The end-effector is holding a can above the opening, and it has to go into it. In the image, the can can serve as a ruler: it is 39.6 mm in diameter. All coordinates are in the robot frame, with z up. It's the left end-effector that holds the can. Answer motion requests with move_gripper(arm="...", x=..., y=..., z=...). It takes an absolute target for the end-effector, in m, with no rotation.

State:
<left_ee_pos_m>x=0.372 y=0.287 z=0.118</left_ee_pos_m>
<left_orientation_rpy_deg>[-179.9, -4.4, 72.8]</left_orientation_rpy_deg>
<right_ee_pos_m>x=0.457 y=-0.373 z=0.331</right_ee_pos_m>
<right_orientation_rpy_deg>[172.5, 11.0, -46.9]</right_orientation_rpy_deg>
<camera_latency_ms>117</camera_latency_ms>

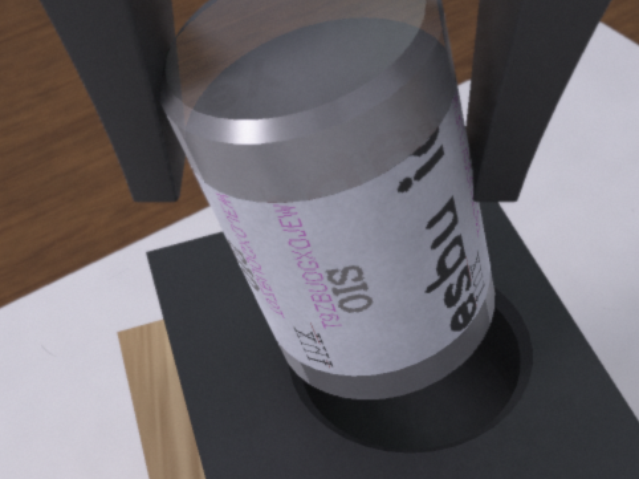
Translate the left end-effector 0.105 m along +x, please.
move_gripper(arm="left", x=0.477, y=0.287, z=0.118)
